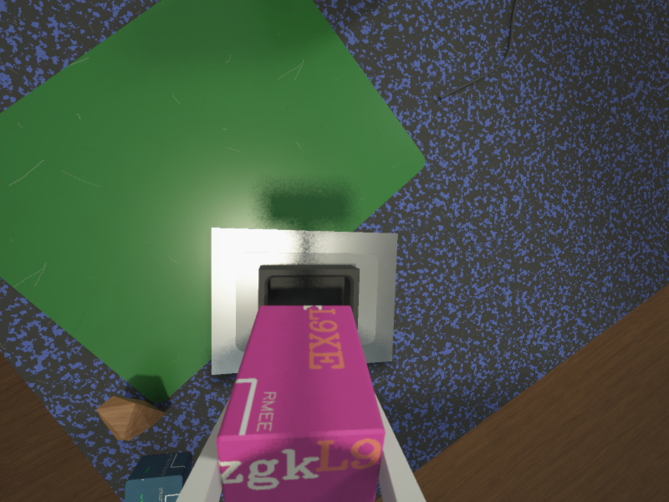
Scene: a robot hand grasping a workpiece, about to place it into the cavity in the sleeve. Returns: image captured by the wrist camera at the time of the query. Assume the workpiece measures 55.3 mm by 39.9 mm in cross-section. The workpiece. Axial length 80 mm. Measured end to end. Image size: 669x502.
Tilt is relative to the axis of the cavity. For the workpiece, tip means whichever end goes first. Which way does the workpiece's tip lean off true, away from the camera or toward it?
Toward
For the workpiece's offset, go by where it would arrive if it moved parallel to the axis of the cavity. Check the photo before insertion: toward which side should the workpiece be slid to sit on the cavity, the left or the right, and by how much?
The right, 9 mm
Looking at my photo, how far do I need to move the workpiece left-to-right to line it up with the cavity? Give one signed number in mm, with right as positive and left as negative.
+9 mm
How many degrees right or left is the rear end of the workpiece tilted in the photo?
11.3° left.
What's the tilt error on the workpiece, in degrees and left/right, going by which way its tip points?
11.3° right
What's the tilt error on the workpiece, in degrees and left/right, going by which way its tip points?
11.3° right
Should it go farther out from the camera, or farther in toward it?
Farther in toward the camera, 6 mm.
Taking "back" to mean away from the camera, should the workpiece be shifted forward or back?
forward
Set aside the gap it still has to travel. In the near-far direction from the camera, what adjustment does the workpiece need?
Move it nearer the camera.
